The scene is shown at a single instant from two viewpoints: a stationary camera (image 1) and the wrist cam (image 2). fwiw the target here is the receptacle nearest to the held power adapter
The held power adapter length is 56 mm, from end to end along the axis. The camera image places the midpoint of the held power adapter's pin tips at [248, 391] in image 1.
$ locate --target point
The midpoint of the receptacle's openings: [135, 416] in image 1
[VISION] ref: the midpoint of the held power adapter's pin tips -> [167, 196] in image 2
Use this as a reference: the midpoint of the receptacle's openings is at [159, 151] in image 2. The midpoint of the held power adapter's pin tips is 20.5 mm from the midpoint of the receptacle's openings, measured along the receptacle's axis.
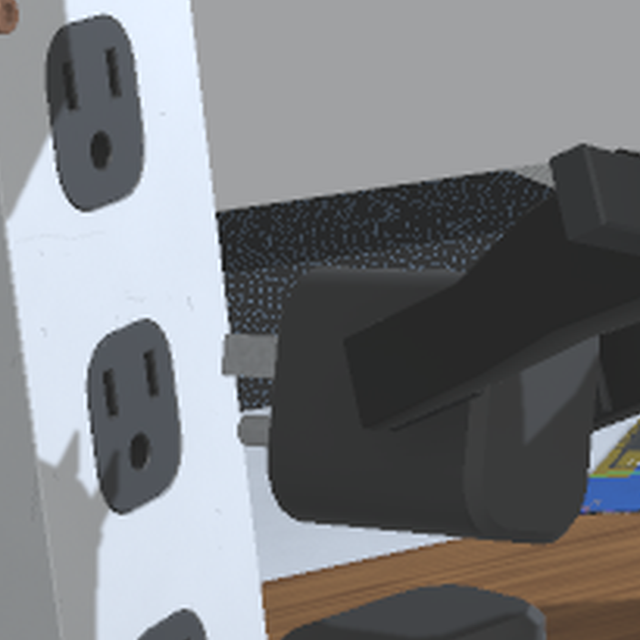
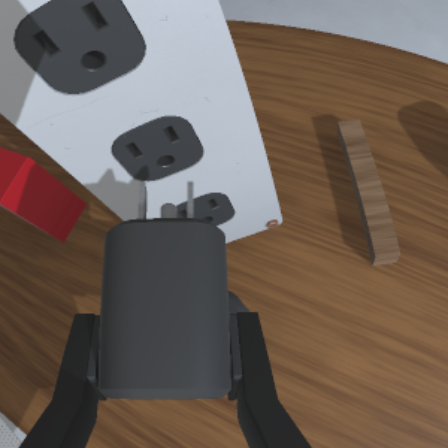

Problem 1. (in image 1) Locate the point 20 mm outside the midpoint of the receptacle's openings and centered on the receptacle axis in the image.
[247, 417]
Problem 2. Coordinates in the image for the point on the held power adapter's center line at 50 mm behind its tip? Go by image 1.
[510, 408]
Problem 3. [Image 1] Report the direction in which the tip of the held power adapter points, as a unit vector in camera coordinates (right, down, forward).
[-0.80, -0.05, 0.60]
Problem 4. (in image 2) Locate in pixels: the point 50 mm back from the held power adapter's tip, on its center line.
[166, 376]
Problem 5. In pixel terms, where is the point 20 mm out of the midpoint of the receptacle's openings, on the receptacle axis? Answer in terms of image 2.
[171, 201]
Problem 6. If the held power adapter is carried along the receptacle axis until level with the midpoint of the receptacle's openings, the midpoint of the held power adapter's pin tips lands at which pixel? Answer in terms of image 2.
[155, 144]
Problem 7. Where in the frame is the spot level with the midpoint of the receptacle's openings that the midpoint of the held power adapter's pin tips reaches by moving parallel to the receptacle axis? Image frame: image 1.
[133, 391]
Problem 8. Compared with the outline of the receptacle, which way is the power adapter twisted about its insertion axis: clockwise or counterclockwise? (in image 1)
It's twisted clockwise.
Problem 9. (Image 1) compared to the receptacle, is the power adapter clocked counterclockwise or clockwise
clockwise
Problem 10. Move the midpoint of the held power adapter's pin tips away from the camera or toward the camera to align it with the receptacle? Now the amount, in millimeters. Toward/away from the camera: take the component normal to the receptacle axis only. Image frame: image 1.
Away, 0.7 mm
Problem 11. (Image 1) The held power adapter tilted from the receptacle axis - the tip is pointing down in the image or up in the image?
Up
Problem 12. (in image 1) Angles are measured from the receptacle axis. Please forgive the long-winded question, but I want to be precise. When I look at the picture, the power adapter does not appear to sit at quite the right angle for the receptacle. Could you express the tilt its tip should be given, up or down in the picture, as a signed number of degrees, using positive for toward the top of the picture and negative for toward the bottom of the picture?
-3°
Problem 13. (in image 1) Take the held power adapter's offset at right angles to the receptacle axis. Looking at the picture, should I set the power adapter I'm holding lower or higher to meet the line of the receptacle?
lower
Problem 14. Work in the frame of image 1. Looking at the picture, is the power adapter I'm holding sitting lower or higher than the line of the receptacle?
higher
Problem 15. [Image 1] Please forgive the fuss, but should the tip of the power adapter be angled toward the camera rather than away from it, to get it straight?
Yes
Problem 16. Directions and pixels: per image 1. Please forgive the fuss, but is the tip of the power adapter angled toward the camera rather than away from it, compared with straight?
No
